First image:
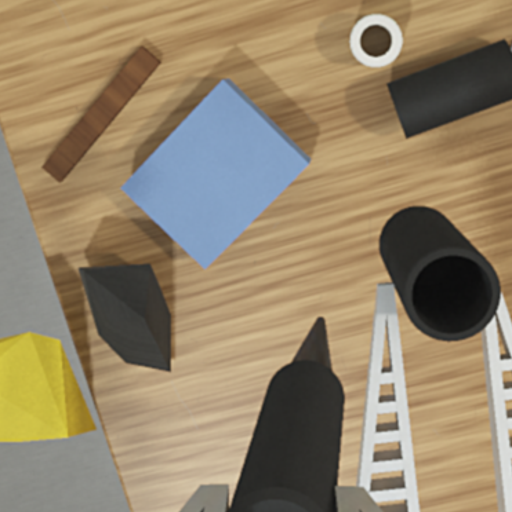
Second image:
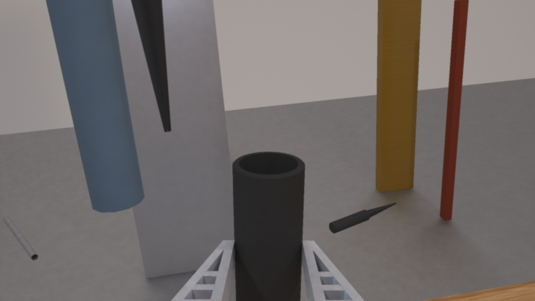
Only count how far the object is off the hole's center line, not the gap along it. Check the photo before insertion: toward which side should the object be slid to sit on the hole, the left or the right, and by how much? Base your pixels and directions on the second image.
The right, 27.8 mm
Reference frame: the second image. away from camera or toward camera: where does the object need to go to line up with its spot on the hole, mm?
toward camera, 3.6 mm
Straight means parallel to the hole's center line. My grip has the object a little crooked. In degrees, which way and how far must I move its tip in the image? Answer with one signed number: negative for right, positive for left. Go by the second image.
4.6°
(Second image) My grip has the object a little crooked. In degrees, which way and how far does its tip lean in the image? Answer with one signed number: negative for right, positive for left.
-4.6°
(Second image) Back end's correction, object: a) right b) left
a
